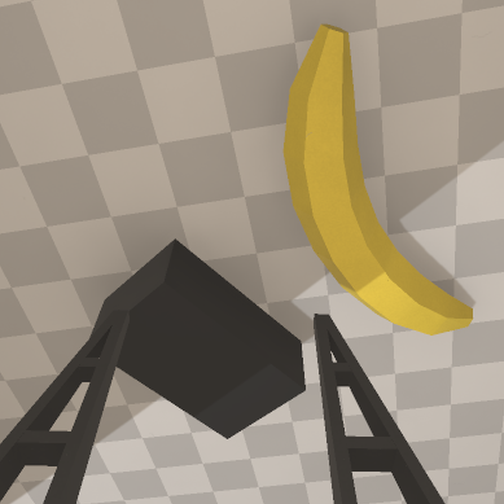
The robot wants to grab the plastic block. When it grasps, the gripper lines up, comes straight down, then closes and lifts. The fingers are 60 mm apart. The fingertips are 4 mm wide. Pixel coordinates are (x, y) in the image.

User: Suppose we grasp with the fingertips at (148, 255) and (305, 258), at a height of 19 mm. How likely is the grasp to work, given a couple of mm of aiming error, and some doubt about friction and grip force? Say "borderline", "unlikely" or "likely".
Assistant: unlikely
